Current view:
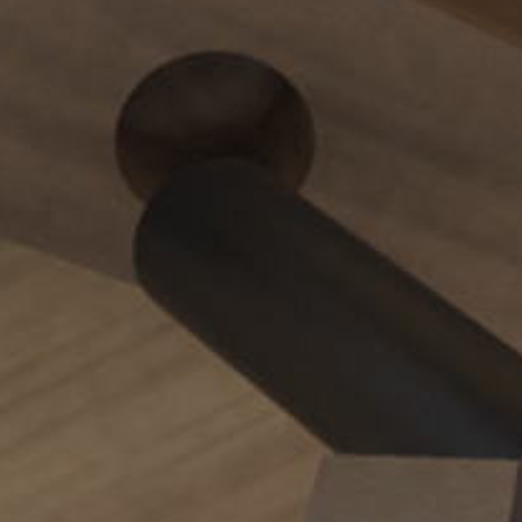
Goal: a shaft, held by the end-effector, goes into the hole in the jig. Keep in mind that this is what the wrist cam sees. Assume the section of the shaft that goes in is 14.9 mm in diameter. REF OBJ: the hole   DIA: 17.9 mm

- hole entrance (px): x=216, y=143
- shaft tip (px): x=214, y=239
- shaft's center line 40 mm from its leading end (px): x=475, y=442
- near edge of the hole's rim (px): x=187, y=54
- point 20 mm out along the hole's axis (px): x=248, y=236
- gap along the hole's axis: 18.7 mm
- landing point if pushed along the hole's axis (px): x=186, y=151
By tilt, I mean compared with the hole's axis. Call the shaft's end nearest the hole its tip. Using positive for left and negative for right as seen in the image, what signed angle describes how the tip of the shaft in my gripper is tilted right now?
20°
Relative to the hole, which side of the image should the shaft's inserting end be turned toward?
Right
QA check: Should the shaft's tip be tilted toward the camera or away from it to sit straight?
The tip should be tilted 5° away from the camera.
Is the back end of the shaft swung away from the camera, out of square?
Yes
